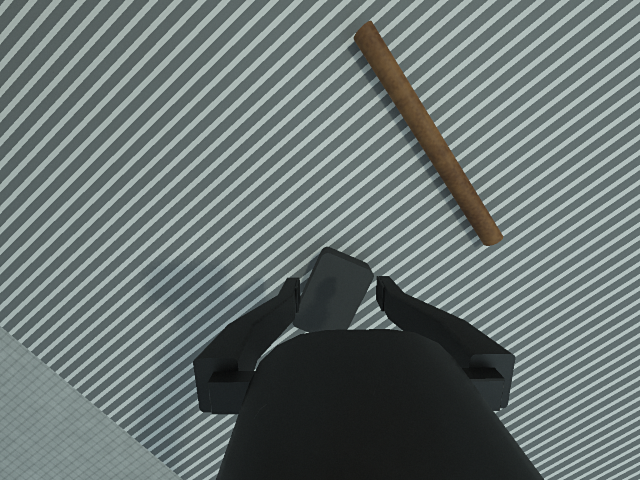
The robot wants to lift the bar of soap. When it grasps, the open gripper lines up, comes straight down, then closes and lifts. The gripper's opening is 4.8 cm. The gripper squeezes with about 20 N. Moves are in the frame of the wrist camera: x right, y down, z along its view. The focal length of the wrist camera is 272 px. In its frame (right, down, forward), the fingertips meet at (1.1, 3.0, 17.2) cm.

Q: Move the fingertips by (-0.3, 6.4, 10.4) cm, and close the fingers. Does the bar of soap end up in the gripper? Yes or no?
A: No

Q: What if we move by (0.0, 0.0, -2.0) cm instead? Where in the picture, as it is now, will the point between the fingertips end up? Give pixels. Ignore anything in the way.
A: (340, 294)

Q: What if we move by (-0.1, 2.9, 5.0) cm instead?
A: (333, 313)

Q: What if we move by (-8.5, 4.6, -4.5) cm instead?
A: (162, 404)

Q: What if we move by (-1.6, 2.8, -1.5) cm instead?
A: (311, 340)

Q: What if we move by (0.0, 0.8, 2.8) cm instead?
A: (335, 291)

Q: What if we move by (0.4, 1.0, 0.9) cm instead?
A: (343, 301)

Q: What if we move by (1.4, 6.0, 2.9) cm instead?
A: (354, 362)

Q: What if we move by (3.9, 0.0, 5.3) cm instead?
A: (381, 276)
